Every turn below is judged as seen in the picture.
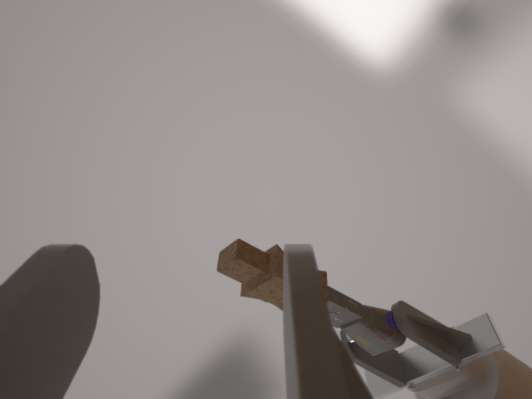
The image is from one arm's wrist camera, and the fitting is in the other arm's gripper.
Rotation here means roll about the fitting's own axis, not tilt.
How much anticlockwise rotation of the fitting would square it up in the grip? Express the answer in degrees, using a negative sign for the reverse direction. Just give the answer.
7
